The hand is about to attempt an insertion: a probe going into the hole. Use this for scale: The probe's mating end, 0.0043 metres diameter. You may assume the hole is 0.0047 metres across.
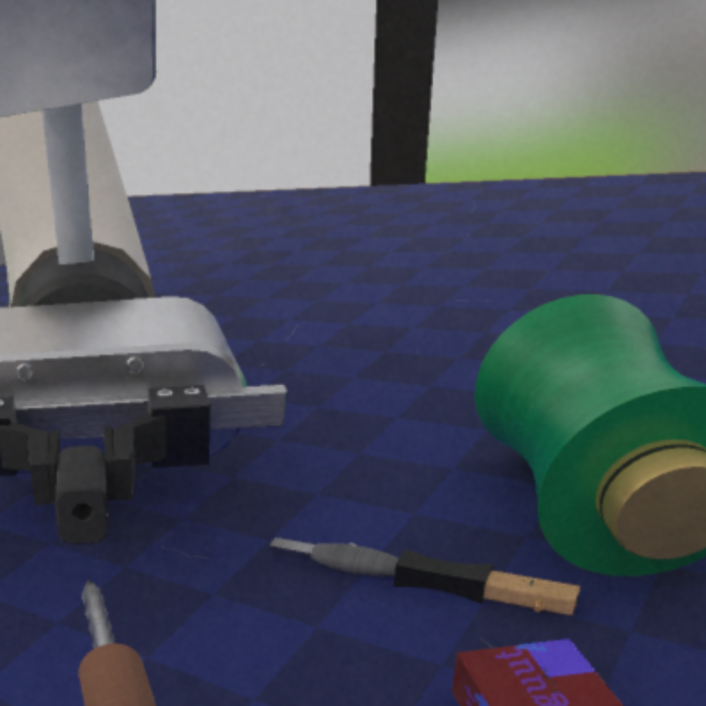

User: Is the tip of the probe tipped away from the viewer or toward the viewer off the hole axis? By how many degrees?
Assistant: away, 4.7°
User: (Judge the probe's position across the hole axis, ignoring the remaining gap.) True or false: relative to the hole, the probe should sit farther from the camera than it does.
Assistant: False
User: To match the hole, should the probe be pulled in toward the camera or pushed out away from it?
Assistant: Pulled in
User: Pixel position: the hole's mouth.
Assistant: [82, 512]
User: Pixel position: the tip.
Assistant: [88, 580]
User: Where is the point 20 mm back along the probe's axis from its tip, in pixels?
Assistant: [100, 627]
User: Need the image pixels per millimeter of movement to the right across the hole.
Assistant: 4.0
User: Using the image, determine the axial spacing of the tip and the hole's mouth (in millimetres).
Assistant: 26 mm
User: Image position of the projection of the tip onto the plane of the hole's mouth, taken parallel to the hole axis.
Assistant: [88, 524]
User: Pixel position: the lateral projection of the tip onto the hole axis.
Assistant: [82, 568]
